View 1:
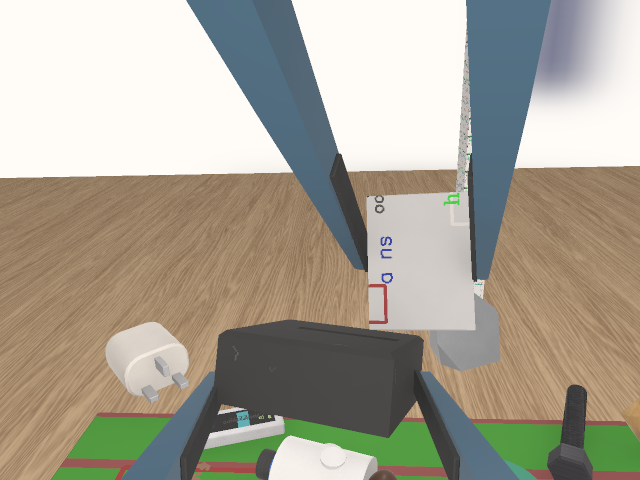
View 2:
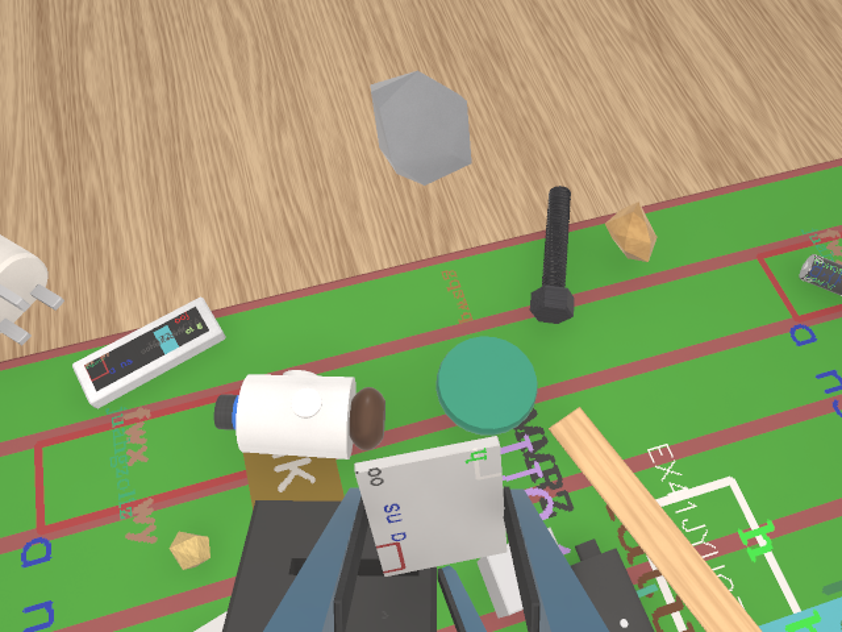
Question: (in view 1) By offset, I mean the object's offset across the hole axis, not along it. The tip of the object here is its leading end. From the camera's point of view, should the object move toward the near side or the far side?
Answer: Toward the far side.
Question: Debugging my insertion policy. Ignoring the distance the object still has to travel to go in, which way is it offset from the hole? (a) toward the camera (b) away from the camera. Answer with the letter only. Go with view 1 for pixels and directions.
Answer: a
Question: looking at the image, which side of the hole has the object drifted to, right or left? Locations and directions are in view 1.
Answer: right
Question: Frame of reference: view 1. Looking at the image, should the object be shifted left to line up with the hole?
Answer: Yes
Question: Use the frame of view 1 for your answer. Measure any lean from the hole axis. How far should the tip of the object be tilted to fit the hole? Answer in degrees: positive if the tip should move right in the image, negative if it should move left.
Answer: -6°
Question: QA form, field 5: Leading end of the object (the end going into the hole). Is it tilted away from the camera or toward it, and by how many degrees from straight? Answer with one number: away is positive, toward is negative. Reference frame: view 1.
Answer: -2°
